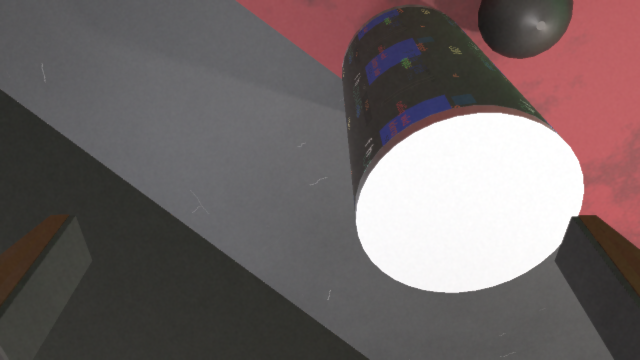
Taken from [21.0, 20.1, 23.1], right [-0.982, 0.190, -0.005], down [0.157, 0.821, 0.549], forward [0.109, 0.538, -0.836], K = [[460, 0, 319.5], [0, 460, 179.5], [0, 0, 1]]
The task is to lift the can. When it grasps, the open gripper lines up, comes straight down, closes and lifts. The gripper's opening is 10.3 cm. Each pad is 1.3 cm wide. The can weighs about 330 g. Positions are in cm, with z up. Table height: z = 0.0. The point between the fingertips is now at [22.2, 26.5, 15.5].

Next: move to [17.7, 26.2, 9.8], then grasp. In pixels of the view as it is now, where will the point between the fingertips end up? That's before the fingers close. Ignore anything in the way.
[463, 88]

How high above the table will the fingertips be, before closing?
9.8 cm

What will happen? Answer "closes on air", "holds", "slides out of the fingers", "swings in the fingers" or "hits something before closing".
slides out of the fingers
